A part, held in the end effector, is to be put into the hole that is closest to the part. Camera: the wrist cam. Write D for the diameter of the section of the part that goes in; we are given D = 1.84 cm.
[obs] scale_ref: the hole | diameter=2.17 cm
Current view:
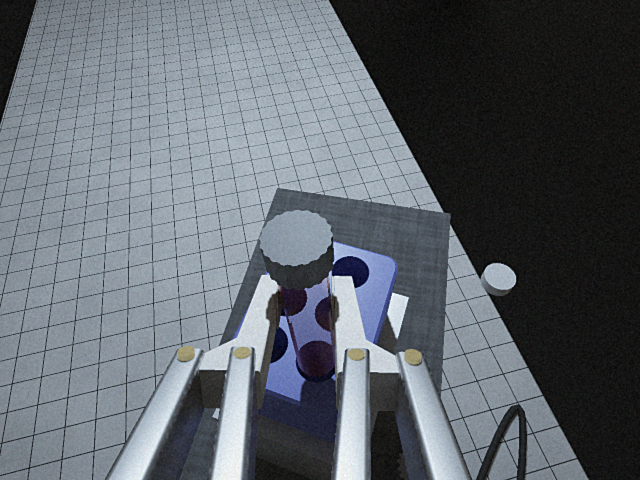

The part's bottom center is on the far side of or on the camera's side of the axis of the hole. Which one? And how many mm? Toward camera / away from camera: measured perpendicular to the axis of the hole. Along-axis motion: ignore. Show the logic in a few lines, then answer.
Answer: Bottom at (317, 358), hole at (317, 360)
Gap along the axis ≈ 13.5 mm
Pushed straight in, it lands at (317, 368)
Its miss has a component of 7.2 px towards the camera
Scale that way ≈ 1.98 px/mm
Offset = 7.2 / 1.98 = 3.6 mm
=> camera's side, 3.6 mm
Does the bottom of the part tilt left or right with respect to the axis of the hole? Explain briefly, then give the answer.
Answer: Bottom at (317, 358)
50 mm back along its center line: (307, 301)
If it were straight, that would be at (313, 311)
The difference has a component of 5.4 px left
At about 2.66 px/mm, that's 5.4 / 2.66 = 2.0 mm
Its rear end leans asin(2.0 / 50) = 2° that way, so its bottom points right
=> right
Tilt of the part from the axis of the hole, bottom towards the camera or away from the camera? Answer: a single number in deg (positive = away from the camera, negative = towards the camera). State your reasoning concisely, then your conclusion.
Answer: If it were straight, the part would be seen about 20° from end-on
It's seen about 25° from end-on
Its rear end leans 25 - 20 = 5° away from the camera, so its bottom points towards the camera
=> -5
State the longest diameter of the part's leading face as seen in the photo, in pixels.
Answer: 35 px
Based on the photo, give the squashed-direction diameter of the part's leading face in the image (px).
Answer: 33 px
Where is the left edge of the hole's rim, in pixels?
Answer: (295, 362)
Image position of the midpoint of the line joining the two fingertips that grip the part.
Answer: (306, 291)
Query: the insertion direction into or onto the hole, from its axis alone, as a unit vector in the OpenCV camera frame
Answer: [0.02, 0.58, 0.81]
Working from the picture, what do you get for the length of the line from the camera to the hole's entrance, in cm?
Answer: 22.1 cm
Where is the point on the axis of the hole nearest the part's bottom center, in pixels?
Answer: (316, 350)
